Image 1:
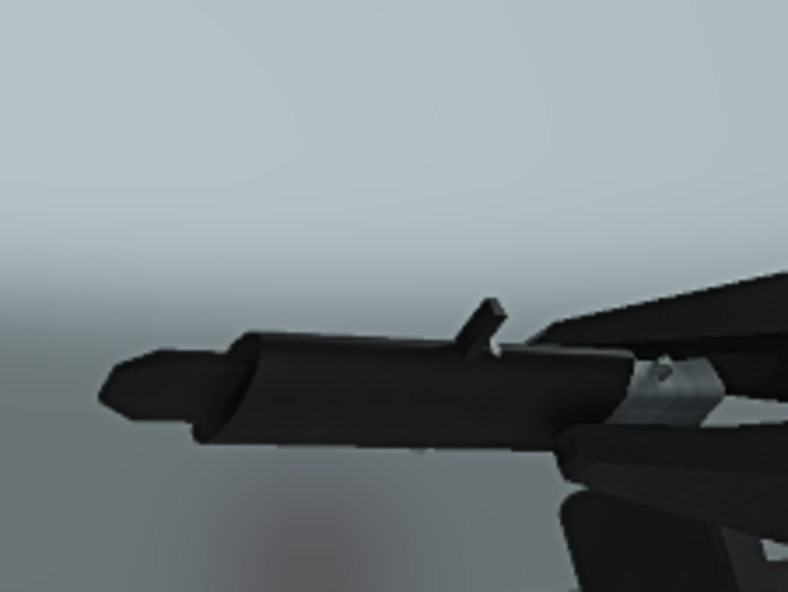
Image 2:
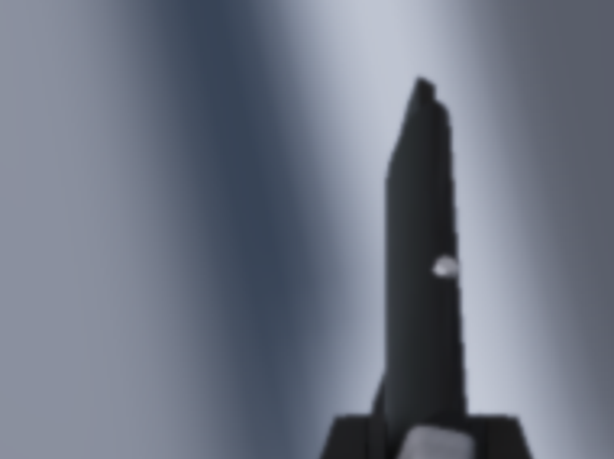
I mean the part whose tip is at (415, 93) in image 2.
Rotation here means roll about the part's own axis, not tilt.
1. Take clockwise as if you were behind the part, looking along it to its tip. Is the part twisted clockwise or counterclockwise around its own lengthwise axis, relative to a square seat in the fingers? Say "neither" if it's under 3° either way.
Clockwise
